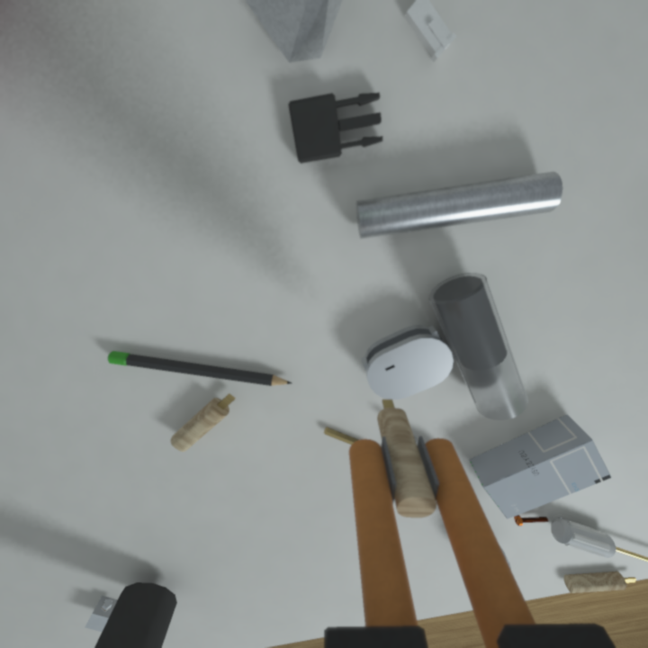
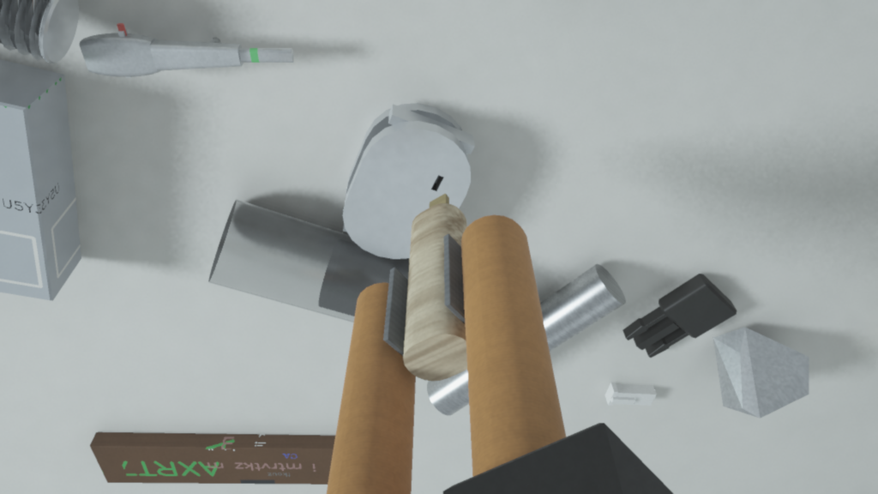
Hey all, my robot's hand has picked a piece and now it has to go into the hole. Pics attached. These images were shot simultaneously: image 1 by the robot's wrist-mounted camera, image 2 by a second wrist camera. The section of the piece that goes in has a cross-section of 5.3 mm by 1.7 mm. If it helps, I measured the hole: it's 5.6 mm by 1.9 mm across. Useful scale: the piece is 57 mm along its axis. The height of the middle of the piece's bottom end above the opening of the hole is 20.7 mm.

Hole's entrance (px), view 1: (390, 367)
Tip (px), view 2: (439, 199)
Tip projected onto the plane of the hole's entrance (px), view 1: (380, 377)

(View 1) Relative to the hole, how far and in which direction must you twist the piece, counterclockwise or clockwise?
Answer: Twist it 33° counterclockwise.
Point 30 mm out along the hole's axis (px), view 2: (441, 243)

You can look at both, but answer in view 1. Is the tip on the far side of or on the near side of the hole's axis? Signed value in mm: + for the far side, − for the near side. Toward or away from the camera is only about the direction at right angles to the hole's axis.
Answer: +5

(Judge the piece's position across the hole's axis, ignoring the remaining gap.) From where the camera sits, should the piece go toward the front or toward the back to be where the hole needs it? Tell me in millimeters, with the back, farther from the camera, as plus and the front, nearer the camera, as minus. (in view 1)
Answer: -5 mm
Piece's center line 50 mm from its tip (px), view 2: (439, 331)
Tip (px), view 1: (387, 400)
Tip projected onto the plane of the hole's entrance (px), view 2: (436, 160)
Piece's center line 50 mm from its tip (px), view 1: (411, 489)

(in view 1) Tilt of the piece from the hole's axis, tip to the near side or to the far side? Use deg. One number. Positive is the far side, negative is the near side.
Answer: -2

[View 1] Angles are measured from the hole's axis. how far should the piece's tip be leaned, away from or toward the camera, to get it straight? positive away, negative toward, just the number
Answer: +2°
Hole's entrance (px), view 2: (437, 183)
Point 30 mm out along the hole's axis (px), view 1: (401, 402)
